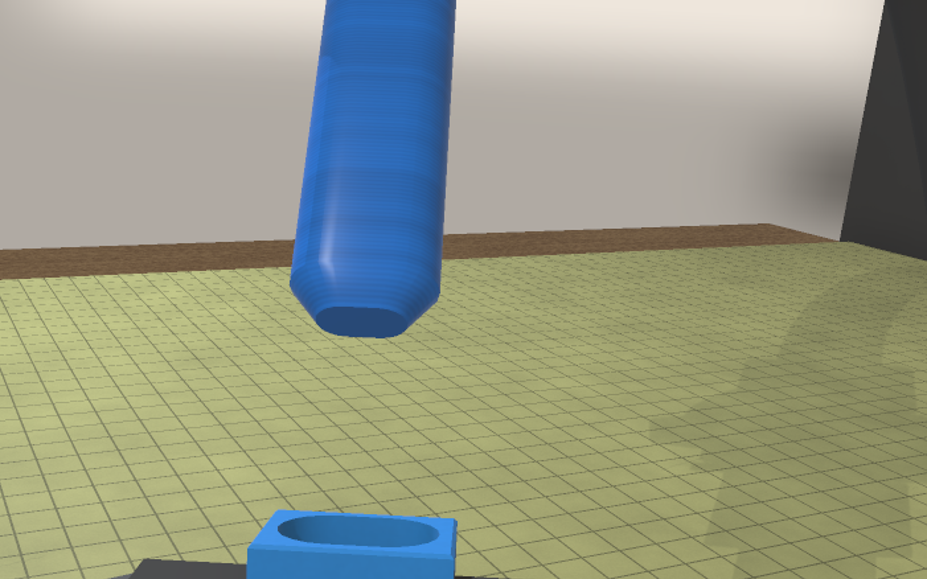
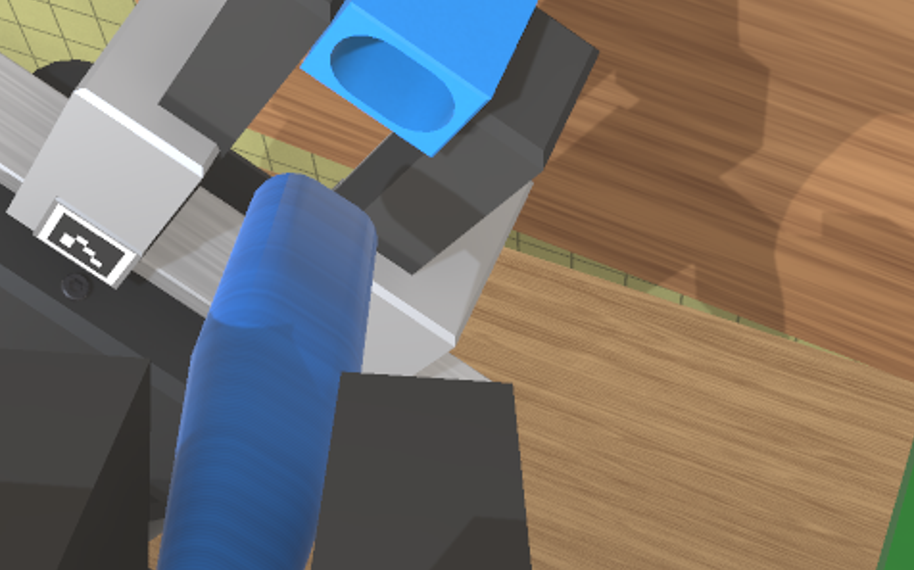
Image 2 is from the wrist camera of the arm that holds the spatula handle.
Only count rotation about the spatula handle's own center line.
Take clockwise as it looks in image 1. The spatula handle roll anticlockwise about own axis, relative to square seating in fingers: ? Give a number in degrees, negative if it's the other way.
30
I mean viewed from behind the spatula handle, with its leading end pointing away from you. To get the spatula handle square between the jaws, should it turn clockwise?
No
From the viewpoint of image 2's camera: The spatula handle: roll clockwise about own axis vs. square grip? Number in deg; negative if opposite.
30
